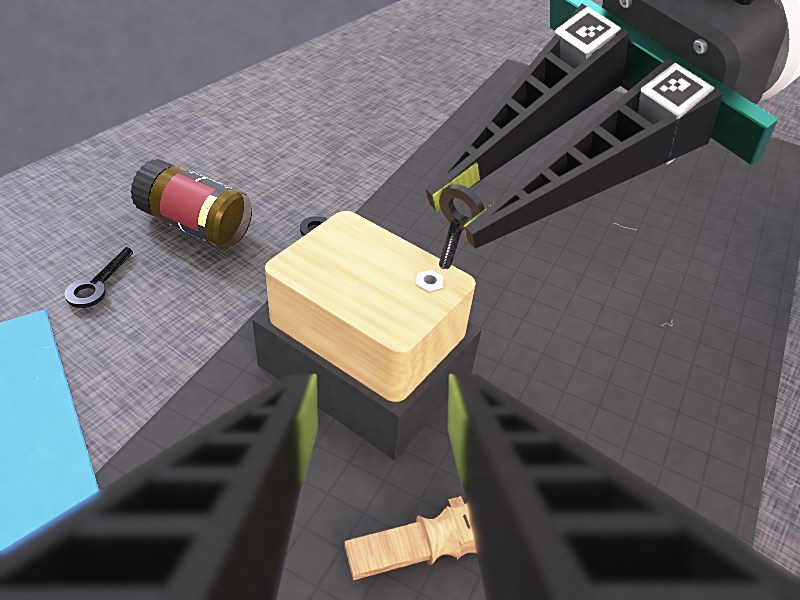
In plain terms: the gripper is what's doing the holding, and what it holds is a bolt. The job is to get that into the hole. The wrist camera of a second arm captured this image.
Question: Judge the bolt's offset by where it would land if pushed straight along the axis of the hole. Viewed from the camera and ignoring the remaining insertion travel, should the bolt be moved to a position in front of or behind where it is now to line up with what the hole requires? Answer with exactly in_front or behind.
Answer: in_front

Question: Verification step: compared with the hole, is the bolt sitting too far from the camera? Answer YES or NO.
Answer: YES

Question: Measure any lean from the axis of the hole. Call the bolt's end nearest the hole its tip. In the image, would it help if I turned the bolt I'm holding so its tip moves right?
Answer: Yes

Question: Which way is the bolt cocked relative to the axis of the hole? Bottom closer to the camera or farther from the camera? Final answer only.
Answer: Farther

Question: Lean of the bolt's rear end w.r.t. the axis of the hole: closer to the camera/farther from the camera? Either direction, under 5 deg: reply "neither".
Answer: Closer

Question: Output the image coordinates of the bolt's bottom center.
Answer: [444, 264]

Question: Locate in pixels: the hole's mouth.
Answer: [430, 279]

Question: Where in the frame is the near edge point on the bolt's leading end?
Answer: [443, 269]

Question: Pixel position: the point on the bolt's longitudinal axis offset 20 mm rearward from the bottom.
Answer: [454, 233]

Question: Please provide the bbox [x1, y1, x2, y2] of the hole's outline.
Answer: [423, 274, 437, 284]

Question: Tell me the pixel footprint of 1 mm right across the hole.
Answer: 2.5

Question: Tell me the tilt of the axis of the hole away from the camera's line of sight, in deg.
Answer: 47.2

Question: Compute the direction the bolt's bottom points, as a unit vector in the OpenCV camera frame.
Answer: [-0.12, 0.54, 0.83]

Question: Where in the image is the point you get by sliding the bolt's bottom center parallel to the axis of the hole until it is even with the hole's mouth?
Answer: [443, 273]
